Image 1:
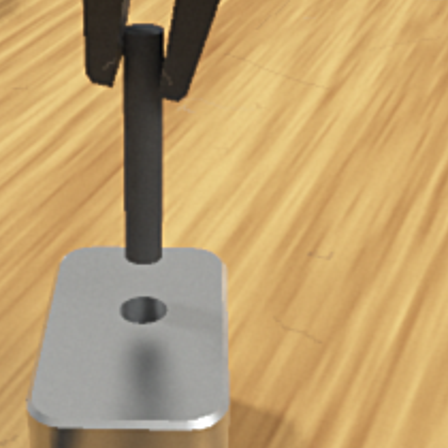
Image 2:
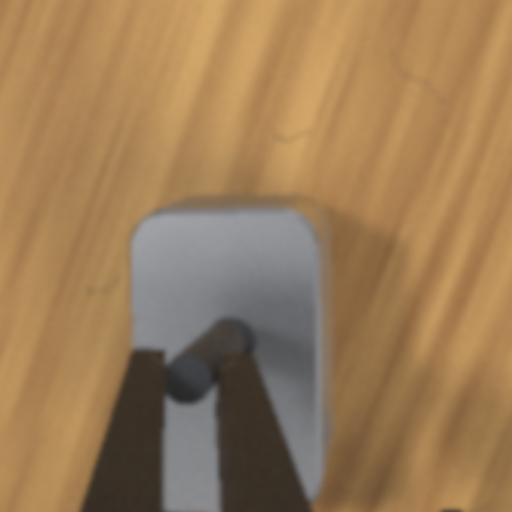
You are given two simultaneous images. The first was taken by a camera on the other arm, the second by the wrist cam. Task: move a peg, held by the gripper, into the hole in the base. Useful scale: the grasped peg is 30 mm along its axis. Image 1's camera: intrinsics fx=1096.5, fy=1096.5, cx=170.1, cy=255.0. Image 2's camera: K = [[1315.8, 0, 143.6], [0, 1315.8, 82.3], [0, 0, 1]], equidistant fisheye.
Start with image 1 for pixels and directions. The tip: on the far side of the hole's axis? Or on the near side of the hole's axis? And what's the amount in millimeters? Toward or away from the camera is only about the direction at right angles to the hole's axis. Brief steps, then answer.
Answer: Image 1: tip at (143, 255), hole at (143, 310)
Image 2: tip at (223, 342), hole at (230, 342)
Let g be the gap along the axis, d the offset away from image 1's camera, and s the offset to the right in image 1
s ≈ 0.2 mm
In image 1 it looks 7.0 mm out along the axis: 0.82 g + 0.57 d = 7.0
In image 2 it looks 0.6 mm out along the axis: 0.22 g - 0.74 d - 0.63 s = 0.6
Solving: g = 7.6 mm, d = 1.3 mm
Final answer: 1.3 mm to the far side
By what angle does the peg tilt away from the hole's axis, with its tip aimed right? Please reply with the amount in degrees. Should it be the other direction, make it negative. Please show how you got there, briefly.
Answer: Tip at (143, 255)
20 mm back along its center line: (143, 110)
If it were straight, that would be at (139, 113)
The difference has a component of 3.4 px right
At about 8.34 px/mm, that's 3.4 / 8.34 = 0.4 mm
Its tail end leans asin(0.4 / 20) = 1° that way, so its tip points left
Final answer: -1
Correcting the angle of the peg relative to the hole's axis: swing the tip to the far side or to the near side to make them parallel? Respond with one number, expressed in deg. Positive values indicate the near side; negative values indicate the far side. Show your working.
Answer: Tip at (143, 255)
20 mm back along its center line: (143, 110)
If it were straight, that would be at (139, 113)
The difference has a component of 3.7 px to the far side
At about 3.46 px/mm, that's 3.7 / 3.46 = 1.1 mm
Its tail end leans asin(1.1 / 20) = 3° that way, so its tip points to the near side
Final answer: -3
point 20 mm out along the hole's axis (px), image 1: (139, 175)
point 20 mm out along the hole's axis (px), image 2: (206, 373)
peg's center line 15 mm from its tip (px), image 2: (206, 359)
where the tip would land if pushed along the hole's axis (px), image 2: (231, 332)
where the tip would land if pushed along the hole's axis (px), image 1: (144, 304)
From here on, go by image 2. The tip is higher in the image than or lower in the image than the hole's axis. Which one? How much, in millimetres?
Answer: 1.2 mm higher
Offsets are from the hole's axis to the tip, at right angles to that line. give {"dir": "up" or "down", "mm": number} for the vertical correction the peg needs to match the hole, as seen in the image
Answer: {"dir": "down", "mm": 1.2}
